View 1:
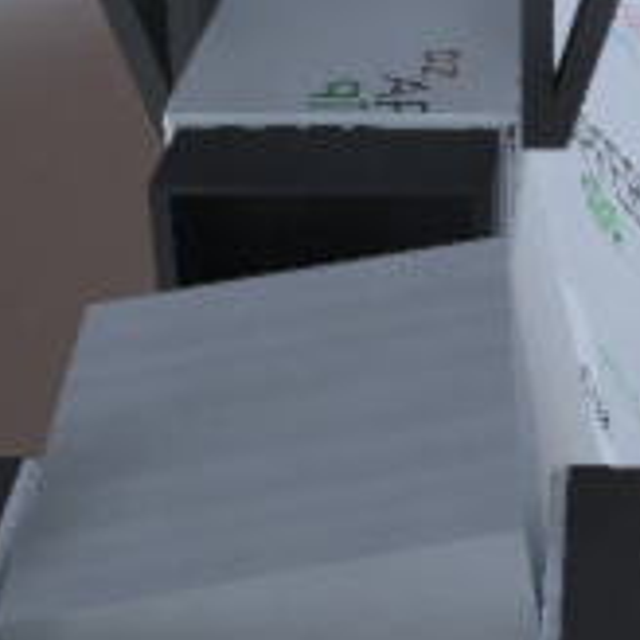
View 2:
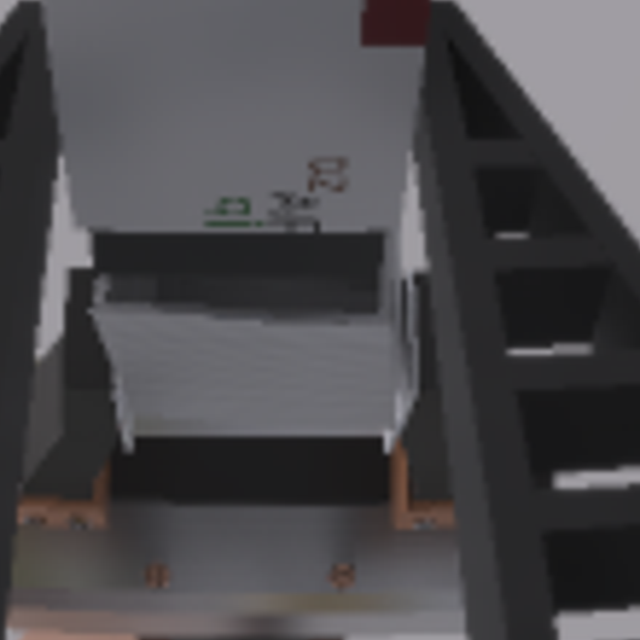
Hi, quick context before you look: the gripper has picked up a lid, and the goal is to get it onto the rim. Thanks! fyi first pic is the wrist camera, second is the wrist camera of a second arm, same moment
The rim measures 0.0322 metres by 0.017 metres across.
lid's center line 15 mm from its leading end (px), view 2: x=259, y=305
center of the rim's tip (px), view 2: x=237, y=217
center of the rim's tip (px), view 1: x=324, y=262
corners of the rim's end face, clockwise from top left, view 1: x=147, y=185, x=491, y=186, x=493, y=335, x=161, y=335
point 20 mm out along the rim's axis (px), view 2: x=237, y=312
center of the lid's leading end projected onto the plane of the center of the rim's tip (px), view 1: x=339, y=287
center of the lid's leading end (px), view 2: x=248, y=245
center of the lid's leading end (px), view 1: x=320, y=358

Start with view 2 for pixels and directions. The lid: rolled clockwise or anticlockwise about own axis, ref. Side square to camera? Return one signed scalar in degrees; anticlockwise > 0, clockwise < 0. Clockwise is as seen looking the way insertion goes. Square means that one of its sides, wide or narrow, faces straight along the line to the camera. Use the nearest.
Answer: +16

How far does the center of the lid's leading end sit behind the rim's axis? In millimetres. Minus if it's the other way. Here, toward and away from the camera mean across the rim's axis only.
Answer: +2.9

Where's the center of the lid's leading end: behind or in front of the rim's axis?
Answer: behind
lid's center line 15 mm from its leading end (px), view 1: x=306, y=501

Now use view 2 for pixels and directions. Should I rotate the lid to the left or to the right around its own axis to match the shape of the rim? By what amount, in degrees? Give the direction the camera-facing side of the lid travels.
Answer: 7° right

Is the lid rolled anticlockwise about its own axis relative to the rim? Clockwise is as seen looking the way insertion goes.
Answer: yes

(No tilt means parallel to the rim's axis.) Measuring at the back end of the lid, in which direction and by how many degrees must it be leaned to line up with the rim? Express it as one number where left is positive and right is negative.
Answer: +6°

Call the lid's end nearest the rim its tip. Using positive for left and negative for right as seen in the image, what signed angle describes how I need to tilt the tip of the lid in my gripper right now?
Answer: -6°
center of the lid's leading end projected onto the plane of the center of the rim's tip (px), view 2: x=248, y=198

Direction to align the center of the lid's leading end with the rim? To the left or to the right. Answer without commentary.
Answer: left

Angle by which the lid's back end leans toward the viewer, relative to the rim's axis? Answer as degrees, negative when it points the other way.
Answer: -4

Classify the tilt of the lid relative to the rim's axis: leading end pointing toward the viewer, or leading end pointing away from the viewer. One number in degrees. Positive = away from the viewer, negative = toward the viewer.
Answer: -4
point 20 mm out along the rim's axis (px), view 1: x=279, y=420

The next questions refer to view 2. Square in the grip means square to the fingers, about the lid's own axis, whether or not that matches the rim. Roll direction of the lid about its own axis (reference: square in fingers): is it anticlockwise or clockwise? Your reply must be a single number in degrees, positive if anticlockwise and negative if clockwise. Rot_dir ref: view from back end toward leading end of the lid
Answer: +7
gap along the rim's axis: 9.5 mm

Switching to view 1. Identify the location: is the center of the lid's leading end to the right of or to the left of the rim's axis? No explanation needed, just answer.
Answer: right

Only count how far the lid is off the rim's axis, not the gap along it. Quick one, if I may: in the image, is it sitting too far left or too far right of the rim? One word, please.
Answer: right

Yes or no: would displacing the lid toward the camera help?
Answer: Yes

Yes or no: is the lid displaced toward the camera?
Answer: No
